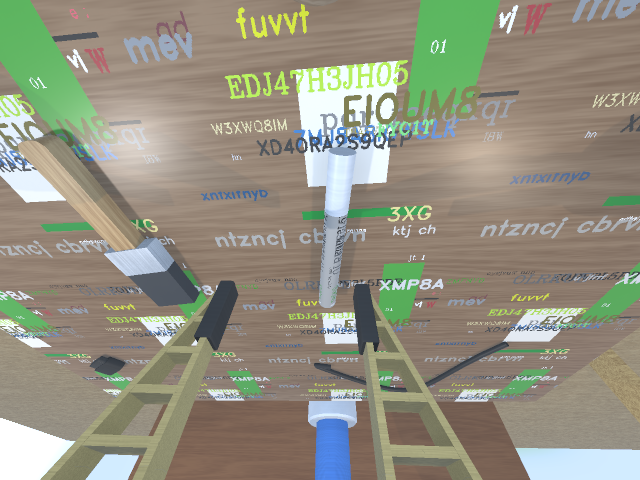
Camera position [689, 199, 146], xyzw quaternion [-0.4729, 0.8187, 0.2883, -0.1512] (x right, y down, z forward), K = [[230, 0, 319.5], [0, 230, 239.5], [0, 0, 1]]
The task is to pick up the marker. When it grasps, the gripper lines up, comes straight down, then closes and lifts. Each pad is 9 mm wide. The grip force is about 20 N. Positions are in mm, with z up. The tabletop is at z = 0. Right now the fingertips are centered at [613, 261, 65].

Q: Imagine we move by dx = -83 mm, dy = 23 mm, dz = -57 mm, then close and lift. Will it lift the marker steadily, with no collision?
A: Yes

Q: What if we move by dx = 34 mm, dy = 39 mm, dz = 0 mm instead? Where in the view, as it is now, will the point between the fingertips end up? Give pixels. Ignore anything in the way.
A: [196, 275]

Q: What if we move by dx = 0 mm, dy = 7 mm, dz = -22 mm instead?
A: [289, 265]

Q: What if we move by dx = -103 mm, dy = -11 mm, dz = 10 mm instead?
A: [387, 378]

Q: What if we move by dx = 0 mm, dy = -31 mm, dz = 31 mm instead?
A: [353, 327]

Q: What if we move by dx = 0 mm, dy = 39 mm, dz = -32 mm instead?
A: [254, 271]

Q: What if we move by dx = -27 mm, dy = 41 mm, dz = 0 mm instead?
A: [266, 332]

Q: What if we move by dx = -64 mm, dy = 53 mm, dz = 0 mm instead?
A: [285, 360]
